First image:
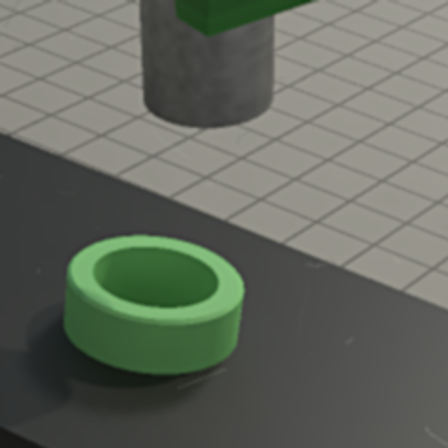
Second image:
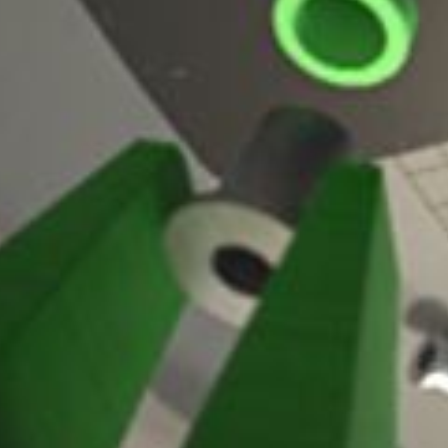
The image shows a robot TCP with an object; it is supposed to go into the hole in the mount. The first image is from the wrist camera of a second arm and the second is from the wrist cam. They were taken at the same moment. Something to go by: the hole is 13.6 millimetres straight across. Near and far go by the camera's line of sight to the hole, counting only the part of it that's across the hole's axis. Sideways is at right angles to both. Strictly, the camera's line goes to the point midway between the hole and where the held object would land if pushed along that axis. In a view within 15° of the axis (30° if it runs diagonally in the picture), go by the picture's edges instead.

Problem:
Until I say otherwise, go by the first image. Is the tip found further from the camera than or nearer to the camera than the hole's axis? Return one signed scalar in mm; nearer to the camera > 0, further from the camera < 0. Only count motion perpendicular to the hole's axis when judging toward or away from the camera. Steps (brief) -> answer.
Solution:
The first image: tip at [208, 96], hole at [156, 276]
The second image: tip at [305, 151], hole at [339, 32]
Let g be the gap along the axis, d the offset away from the first image's camera, and s the offset to the right in the first image
s ≈ 3.3 mm
In the first image it looks 18.2 mm out along the axis: 0.89 g + 0.46 d = 18.2
In the second image it looks 2.0 mm across the axis (right is positive): 0.99 d - 0.16 s = 2.0
Solving: g = 19.1 mm, d = 2.6 mm
=> -2.6
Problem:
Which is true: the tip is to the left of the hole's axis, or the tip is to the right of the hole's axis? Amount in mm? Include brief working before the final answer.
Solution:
Tip at [208, 96], hole at [156, 276]
Gap along the axis ≈ 19.2 mm
Pushed straight in, it lands at [188, 268]
Its miss has a component of 31.1 px to the right
Scale that way ≈ 9.33 px/mm
Offset = 31.1 / 9.33 = 3.3 mm
=> Right, 3.3 mm
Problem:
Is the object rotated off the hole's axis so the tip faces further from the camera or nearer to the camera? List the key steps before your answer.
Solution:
If it were straight, the object would be seen about 68° from end-on
It's seen about 63° from end-on
Its rear end leans 68 - 63 = 5° nearer to the camera, so its tip points further from the camera
=> Further
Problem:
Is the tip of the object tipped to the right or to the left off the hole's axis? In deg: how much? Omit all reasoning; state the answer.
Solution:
Right, 7 deg
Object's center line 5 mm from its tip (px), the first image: [207, 49]
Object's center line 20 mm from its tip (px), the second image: [251, 258]
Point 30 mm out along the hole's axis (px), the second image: [271, 189]
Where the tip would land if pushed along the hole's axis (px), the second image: [344, 56]
